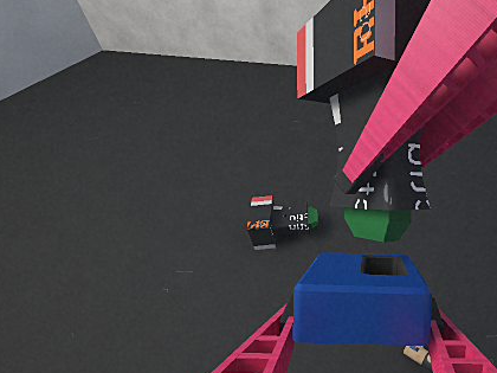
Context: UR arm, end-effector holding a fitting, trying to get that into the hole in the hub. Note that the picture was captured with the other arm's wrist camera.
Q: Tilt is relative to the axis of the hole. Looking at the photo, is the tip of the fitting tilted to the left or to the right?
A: To the right.
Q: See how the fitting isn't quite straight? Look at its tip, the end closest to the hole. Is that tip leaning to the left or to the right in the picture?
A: Right
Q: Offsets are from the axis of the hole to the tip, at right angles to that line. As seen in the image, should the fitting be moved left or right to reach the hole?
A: Right
